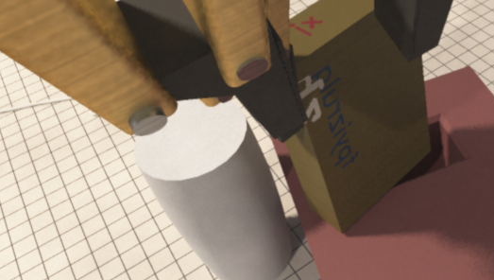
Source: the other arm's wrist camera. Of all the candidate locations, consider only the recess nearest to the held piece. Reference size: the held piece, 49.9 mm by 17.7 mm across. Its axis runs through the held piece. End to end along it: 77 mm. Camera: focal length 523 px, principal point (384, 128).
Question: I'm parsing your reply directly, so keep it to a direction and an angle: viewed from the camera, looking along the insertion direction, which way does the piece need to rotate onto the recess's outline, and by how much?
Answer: clockwise 24°

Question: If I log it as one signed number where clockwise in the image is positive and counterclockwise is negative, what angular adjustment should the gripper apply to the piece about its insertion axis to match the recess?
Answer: 24°

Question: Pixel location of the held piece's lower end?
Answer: (372, 179)

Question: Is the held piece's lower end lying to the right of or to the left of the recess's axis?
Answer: Left

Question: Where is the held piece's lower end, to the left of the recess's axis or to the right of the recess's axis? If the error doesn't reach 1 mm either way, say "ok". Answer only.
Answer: Left

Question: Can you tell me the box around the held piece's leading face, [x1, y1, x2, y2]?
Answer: [310, 131, 430, 234]

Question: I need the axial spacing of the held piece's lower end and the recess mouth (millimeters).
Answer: 2.0 mm

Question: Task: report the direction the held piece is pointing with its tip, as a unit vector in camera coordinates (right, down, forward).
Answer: [0.12, 0.69, 0.72]

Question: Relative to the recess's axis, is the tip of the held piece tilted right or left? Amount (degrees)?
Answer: Right, 3°

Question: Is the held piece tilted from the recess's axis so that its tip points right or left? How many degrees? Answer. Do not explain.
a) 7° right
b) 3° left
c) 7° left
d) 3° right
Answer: d

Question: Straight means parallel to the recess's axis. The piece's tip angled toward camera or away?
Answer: toward

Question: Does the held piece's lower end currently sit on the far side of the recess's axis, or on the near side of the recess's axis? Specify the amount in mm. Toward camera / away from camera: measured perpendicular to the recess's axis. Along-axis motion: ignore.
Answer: Near side, 10.7 mm

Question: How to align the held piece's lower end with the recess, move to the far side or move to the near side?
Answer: Far side

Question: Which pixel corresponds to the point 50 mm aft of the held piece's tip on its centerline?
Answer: (350, 83)

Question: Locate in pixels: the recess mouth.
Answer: (390, 158)

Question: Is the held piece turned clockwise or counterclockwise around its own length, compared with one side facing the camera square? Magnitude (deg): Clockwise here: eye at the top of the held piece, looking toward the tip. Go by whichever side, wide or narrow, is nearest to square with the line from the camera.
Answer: Counterclockwise, 36°

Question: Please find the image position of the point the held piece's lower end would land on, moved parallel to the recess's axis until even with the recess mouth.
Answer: (372, 182)

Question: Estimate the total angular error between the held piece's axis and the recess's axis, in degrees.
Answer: 3°
